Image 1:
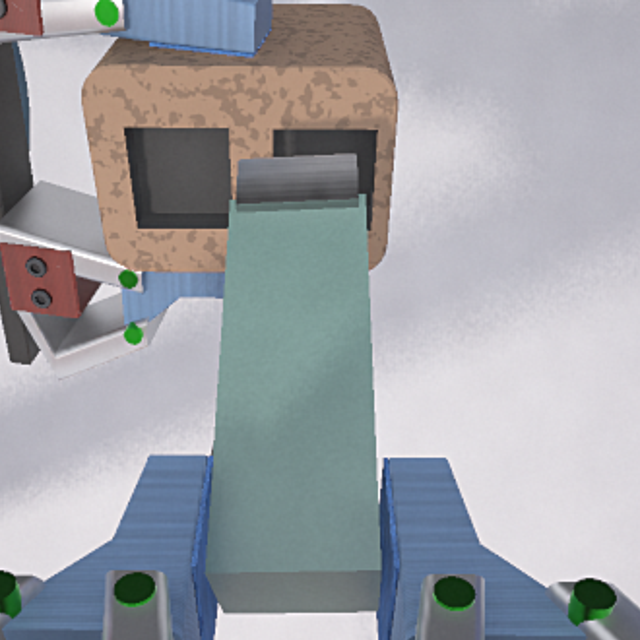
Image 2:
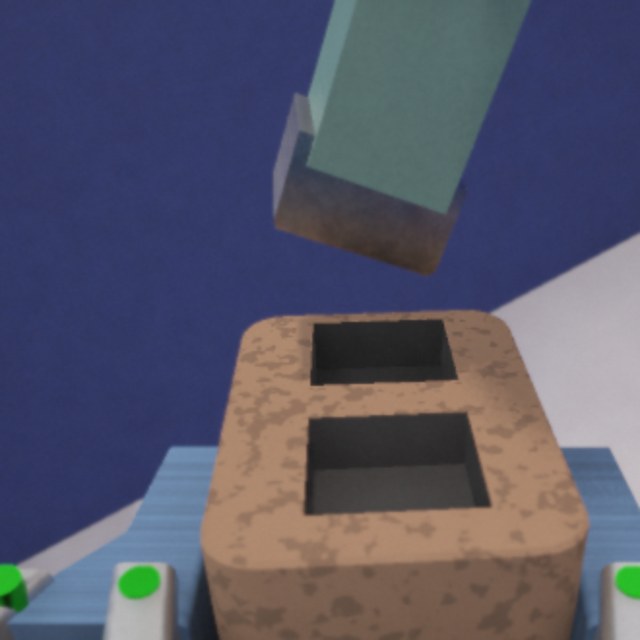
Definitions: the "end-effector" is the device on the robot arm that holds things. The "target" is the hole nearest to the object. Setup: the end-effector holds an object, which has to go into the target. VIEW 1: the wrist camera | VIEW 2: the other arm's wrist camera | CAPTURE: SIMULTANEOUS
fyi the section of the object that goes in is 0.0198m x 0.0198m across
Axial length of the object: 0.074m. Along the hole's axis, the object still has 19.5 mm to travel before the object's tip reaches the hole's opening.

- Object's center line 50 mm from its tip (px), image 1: [298, 441]
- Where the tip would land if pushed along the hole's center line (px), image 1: [302, 161]
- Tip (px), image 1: [301, 200]

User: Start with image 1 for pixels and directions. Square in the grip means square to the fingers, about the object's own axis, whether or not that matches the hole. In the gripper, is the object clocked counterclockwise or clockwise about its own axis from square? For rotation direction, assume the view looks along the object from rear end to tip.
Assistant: Counterclockwise
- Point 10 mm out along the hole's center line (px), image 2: [379, 284]

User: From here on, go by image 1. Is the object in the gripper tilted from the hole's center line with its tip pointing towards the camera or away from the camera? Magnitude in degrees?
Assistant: Towards, 21°
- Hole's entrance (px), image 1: [323, 181]
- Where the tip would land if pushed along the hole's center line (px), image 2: [354, 364]
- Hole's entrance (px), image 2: [381, 349]
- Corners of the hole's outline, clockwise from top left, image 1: [272, 128], [377, 129], [371, 230], [274, 229]
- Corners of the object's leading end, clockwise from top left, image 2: [275, 180], [406, 224], [427, 276], [275, 228]
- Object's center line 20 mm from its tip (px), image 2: [403, 60]
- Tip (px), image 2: [348, 226]

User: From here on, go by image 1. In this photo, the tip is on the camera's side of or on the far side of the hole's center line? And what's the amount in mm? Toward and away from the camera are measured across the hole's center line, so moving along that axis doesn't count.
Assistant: Camera's side, 4.1 mm

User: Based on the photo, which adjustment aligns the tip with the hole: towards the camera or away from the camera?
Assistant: Away

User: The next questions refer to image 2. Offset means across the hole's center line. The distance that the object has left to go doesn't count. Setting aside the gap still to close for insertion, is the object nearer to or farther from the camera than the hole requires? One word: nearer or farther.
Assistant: nearer

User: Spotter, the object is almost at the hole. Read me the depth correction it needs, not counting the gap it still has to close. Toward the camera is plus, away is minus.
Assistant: -4.4 mm
